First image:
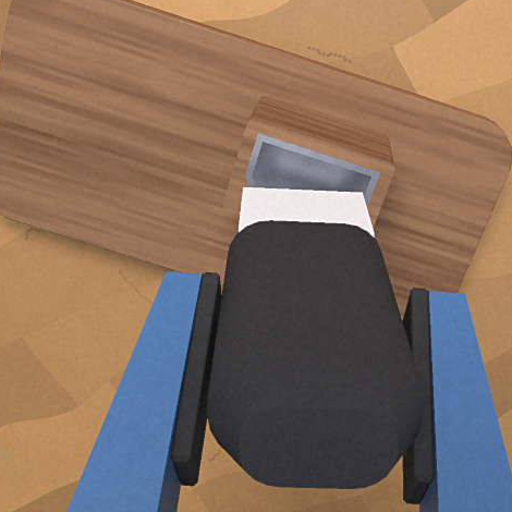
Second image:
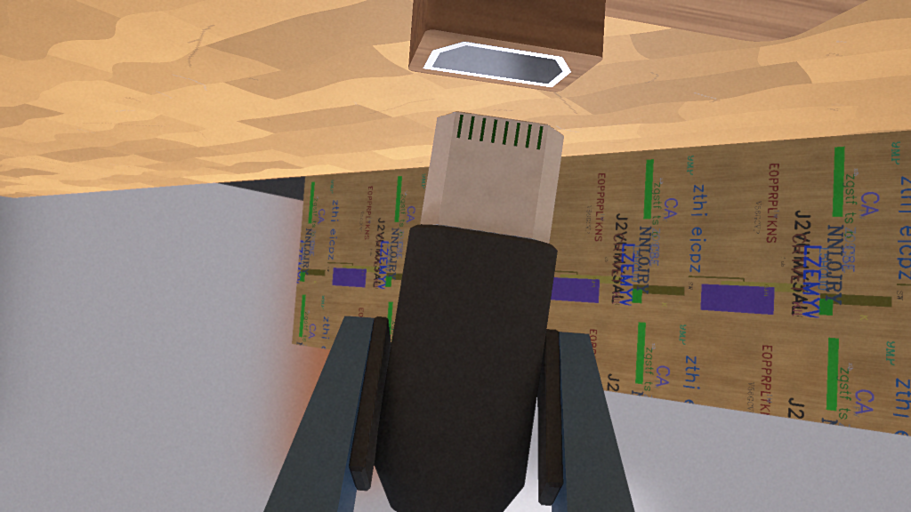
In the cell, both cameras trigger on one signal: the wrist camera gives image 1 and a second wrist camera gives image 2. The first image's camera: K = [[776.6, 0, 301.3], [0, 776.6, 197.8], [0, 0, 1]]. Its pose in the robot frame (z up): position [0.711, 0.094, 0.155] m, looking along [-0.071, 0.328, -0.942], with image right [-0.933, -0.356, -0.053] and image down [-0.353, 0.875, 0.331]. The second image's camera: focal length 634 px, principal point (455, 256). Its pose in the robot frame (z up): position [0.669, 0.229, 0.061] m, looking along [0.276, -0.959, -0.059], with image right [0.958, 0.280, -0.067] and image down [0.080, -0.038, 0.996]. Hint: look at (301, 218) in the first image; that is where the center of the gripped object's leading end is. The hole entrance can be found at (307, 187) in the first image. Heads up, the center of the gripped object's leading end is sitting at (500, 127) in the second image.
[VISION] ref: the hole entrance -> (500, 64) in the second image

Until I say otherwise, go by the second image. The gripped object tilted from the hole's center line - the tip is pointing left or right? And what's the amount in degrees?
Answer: 5° right

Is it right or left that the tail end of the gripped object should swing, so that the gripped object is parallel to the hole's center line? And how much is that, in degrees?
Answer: 5° right

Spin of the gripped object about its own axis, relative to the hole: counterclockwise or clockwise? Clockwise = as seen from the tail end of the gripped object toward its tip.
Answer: Counterclockwise

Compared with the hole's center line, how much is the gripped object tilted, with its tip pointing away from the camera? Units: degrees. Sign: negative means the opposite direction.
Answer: 2

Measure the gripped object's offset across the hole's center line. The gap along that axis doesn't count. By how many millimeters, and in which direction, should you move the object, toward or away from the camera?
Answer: 2.0 mm away from the camera

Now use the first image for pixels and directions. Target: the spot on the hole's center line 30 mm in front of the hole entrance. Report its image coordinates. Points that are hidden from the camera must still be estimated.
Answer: (298, 254)

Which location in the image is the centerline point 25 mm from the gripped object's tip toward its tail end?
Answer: (306, 289)

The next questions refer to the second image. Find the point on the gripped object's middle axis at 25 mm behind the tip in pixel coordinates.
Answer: (476, 288)

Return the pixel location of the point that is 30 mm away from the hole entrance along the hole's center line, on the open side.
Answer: (488, 254)

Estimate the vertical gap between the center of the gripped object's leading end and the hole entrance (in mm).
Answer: 10.5

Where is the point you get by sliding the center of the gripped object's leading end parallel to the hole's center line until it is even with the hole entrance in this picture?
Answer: (504, 59)

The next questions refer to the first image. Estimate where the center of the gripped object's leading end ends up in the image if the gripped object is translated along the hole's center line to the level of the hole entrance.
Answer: (304, 197)

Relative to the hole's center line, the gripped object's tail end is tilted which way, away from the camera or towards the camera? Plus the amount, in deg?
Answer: 1° away
